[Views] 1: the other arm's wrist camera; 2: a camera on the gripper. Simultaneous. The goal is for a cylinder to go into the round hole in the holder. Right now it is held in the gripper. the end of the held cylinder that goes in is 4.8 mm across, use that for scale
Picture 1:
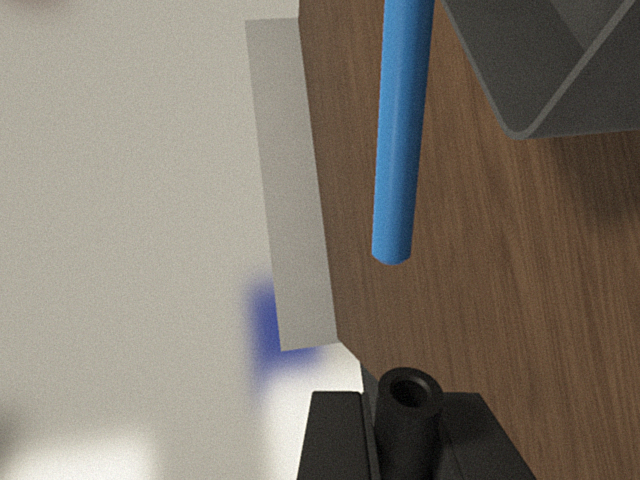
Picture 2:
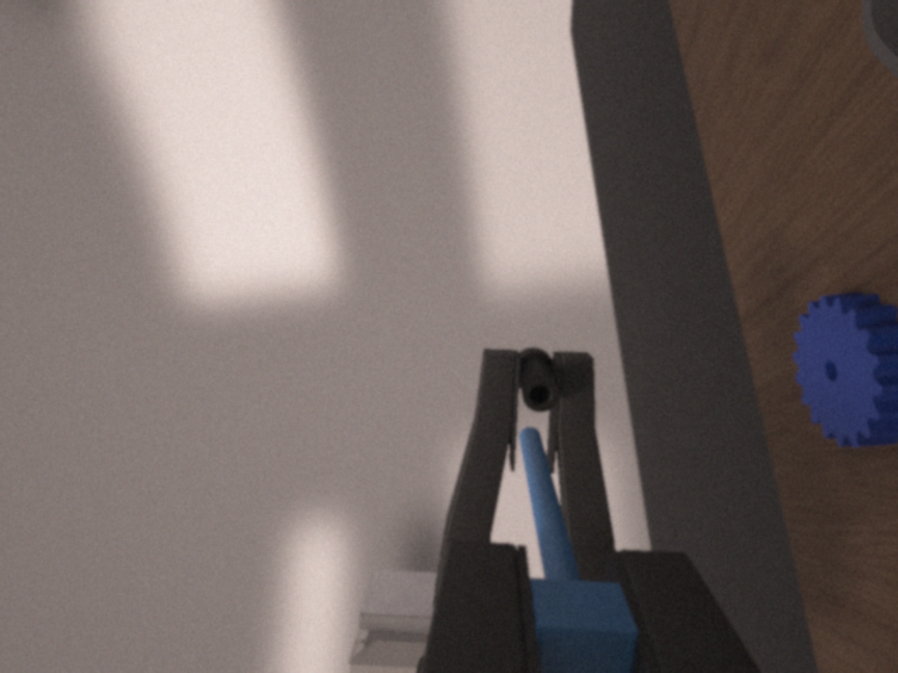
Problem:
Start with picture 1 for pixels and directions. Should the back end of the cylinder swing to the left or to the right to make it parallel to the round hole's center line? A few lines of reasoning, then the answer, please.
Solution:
Tip at [390, 259]
20 mm back along its center line: [403, 88]
If it were straight, that would be at [408, 89]
The difference has a component of 5.7 px to the left
At about 9.74 px/mm, that's 5.7 / 9.74 = 0.6 mm
Its back end leans asin(0.6 / 20) = 2° that way, so its tip points to the right
Answer: Right
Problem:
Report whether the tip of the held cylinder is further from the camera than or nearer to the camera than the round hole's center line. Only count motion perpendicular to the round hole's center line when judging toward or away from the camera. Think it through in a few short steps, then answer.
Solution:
Picture 1: tip at [390, 259], round hole at [410, 390]
Picture 2: tip at [529, 435], round hole at [540, 395]
Let g be the gap along the axis, d the offset away from picture 1's camera, and s the offset to the right in picture 1
s ≈ -4.9 mm
In picture 1 it looks 14.7 mm out along the axis: 0.69 g + 0.72 d + 0.04 s = 14.7
In picture 2 it looks 8.0 mm out along the axis: 0.4 g - 0.76 d + 0.51 s = 8.0
Solving: g = 23.2 mm, d = -1.6 mm
Answer: Nearer
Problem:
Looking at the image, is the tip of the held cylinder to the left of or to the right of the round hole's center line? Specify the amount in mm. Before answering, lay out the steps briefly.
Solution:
Tip at [390, 259], round hole at [410, 390]
Gap along the axis ≈ 23.2 mm
Pushed straight in, it lands at [377, 392]
Its miss has a component of 32.9 px to the left
Scale that way ≈ 6.71 px/mm
Offset = 32.9 / 6.71 = 4.9 mm
Answer: Left, 4.9 mm
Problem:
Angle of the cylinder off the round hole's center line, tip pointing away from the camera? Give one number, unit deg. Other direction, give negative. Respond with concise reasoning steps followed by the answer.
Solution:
Tip at [390, 259]
20 mm back along its center line: [403, 88]
If it were straight, that would be at [408, 89]
The difference has a component of 1.4 px further from the camera
At about 1.02 px/mm, that's 1.4 / 1.02 = 1.4 mm
Its back end leans asin(1.4 / 20) = 4° that way, so its tip points nearer to the camera
Answer: -4
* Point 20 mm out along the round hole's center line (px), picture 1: [427, 280]
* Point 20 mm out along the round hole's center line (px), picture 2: [550, 428]
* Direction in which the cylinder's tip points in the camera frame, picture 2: [0.06, -0.21, 0.98]
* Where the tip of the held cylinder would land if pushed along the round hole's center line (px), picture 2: [521, 396]
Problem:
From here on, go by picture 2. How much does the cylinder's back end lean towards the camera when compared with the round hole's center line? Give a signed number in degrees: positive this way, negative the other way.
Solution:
4
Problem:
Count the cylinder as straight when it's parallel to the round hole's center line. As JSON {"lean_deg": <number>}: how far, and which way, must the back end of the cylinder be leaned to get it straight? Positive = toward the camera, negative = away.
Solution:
{"lean_deg": -4}
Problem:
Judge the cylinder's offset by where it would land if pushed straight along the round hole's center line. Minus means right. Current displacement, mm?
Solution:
5.1 mm
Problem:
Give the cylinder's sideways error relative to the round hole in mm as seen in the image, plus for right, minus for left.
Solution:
-5.1 mm
